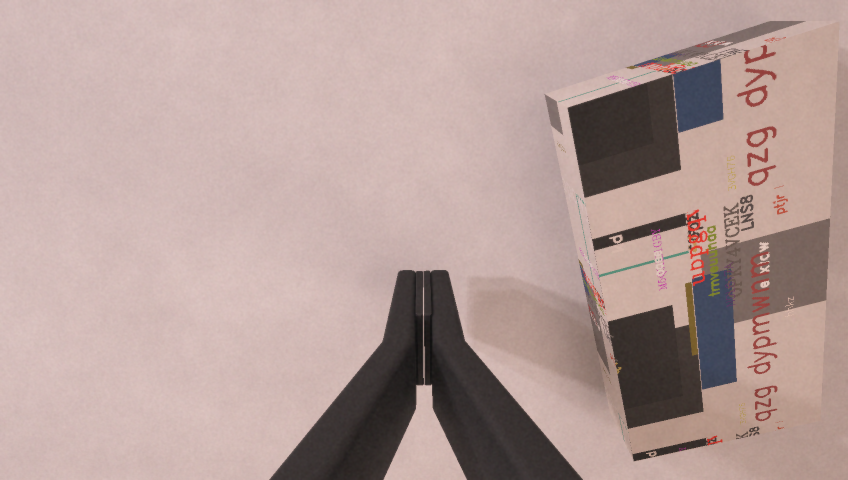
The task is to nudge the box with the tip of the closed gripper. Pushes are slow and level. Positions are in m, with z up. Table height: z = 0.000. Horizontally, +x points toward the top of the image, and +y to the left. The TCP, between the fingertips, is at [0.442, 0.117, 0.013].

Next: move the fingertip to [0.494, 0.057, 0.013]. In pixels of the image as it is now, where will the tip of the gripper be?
[688, 107]

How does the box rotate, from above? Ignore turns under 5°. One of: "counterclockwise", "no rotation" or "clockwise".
clockwise

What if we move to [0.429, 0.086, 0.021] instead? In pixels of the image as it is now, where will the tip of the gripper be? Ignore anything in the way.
[538, 360]

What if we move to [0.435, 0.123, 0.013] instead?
[398, 323]

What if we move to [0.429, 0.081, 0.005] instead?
[541, 326]

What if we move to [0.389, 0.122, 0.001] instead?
[408, 416]

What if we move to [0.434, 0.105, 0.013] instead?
[464, 325]
